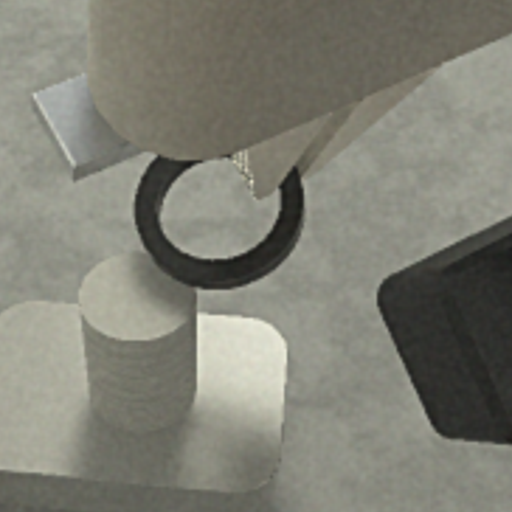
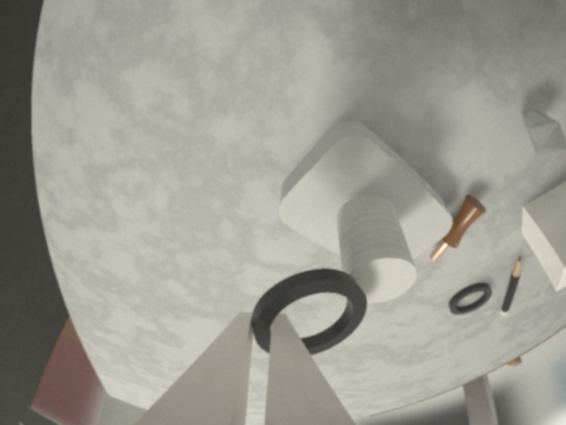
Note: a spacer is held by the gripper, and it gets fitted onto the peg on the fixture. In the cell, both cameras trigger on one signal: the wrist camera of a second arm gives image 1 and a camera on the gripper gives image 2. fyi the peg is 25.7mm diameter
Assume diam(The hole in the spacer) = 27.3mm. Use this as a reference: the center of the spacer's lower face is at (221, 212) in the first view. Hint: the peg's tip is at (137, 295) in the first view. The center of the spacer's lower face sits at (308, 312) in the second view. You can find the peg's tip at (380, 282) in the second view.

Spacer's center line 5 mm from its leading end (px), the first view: (218, 202)
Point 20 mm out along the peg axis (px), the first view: (133, 231)
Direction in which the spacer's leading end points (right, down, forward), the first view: [0.19, 0.39, 0.90]
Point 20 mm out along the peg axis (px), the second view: (390, 335)
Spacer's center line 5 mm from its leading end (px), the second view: (312, 323)
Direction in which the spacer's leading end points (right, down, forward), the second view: [-0.23, -0.45, 0.86]
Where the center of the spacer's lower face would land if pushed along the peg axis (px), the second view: (308, 291)
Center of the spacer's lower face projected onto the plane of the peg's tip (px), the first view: (220, 238)
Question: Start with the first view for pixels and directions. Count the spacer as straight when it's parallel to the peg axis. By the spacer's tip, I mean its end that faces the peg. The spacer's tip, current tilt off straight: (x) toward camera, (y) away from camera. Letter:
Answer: y
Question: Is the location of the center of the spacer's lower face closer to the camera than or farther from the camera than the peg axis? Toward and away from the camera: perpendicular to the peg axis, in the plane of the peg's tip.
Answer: Farther
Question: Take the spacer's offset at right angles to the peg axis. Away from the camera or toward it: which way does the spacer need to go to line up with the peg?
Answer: toward
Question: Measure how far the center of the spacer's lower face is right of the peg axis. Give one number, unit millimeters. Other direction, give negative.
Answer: 18.8
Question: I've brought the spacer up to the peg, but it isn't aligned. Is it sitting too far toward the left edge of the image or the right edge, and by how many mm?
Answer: The right edge, 18.8 mm
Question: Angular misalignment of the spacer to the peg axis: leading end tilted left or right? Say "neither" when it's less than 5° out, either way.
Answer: Right
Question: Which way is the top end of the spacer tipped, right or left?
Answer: It's tipped left.
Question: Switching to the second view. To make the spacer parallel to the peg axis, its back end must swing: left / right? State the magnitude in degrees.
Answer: Left, 19°
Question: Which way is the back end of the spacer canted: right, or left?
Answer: It's canted right.
